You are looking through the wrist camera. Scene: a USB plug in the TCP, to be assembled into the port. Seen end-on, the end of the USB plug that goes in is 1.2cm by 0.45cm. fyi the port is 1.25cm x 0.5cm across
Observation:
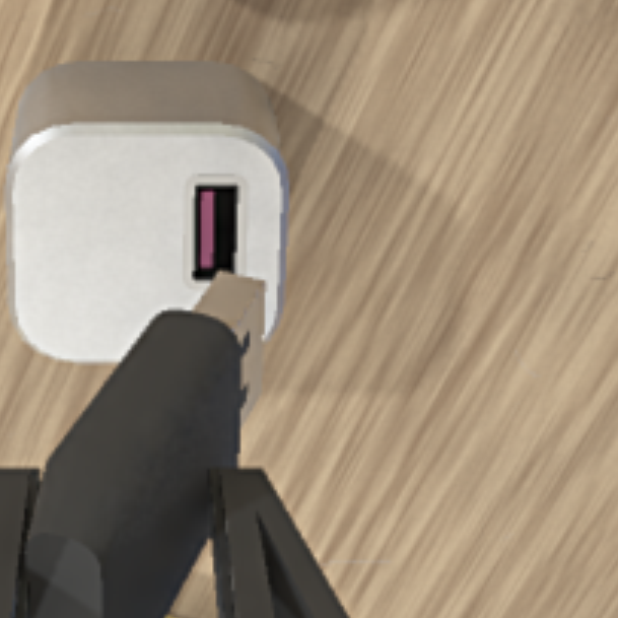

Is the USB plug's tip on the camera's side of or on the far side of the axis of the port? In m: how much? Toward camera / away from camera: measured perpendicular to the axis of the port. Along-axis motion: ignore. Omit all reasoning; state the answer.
0.008 m to the camera's side

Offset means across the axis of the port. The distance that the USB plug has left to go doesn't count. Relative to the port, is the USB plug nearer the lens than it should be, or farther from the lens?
Nearer

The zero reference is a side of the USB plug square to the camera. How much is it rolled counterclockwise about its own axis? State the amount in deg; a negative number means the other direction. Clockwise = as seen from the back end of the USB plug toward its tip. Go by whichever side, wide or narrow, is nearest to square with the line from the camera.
25.9

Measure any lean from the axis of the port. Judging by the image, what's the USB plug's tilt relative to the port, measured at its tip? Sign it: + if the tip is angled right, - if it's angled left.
22.3°

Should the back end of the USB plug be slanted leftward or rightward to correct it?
It should be slanted rightward.
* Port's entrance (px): (215, 233)
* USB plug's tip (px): (240, 332)
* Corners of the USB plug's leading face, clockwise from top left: (218, 269), (266, 279), (262, 394), (216, 383)
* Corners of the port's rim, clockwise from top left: (194, 183), (238, 183), (235, 281), (192, 281)
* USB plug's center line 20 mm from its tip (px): (161, 457)
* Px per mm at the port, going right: 8.8
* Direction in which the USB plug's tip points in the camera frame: [0.38, -0.34, 0.86]
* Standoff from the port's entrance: 0.034 m
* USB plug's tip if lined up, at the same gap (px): (235, 407)
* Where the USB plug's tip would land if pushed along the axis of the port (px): (219, 169)
